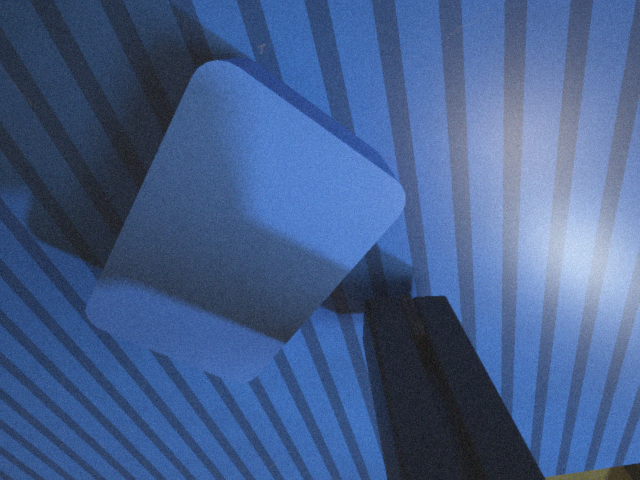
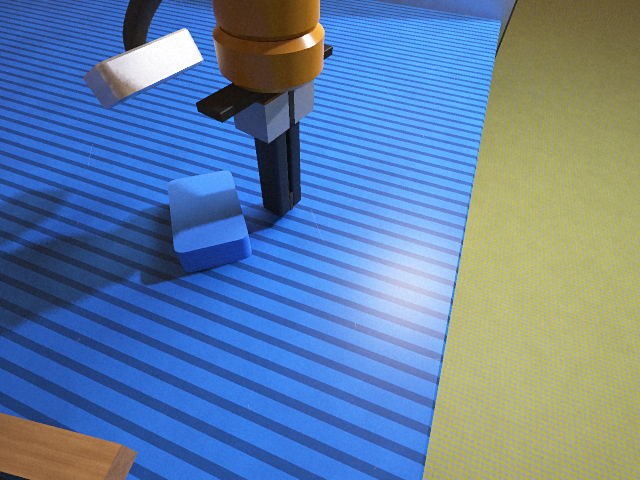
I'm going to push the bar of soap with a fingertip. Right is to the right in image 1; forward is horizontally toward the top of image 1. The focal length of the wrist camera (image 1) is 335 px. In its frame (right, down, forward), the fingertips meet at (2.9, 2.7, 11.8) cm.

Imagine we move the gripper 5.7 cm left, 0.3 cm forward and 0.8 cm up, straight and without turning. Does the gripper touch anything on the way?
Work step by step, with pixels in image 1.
Path of the gripper's tip: (402, 317) to (233, 330)
Height above the table: 0.8 cm to 1.6 cm
After 2.4 cm, a finger hits the bar of soap at (294, 332).
Answer: Yes.

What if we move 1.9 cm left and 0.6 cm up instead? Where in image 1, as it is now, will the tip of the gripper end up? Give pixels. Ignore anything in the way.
(349, 331)

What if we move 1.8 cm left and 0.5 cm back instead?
(350, 327)

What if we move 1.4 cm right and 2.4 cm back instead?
(430, 363)

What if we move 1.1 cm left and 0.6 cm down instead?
(368, 307)
